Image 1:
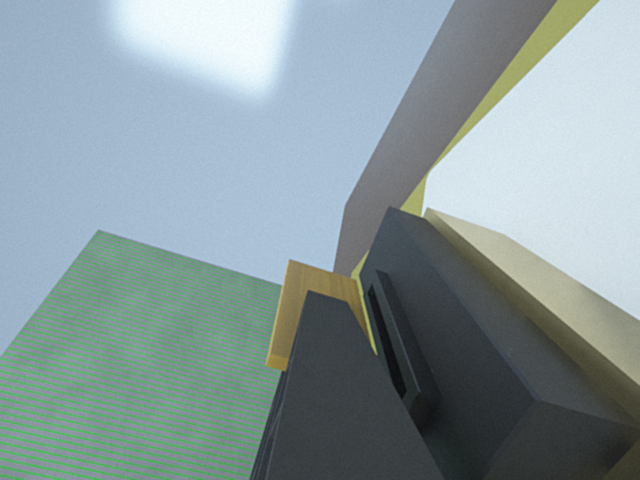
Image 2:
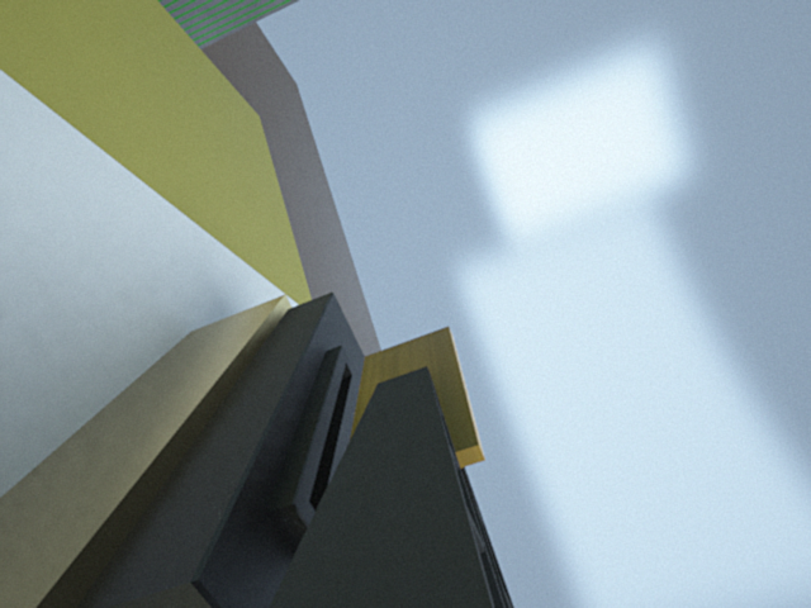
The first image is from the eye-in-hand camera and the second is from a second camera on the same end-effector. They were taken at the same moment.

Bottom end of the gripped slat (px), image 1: (363, 324)
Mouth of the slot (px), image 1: (382, 329)
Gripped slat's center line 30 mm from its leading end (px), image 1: (294, 303)
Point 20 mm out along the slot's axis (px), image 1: (336, 316)
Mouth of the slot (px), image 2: (336, 422)
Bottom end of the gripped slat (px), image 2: (358, 412)
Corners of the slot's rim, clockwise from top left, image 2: (345, 361), (352, 374), (320, 520), (308, 501)
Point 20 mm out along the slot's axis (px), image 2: (392, 402)
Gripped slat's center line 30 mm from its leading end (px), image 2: (445, 382)
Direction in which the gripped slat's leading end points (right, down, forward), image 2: [-0.93, 0.35, 0.13]
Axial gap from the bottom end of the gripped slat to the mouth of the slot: 8.0 mm
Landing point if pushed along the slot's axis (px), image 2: (335, 420)
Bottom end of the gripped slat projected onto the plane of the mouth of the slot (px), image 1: (381, 329)
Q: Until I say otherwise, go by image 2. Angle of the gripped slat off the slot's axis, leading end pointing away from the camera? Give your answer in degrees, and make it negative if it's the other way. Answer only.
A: 0
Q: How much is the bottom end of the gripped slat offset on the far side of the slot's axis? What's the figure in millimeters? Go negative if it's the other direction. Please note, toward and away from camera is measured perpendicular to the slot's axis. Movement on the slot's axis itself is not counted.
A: +0.2
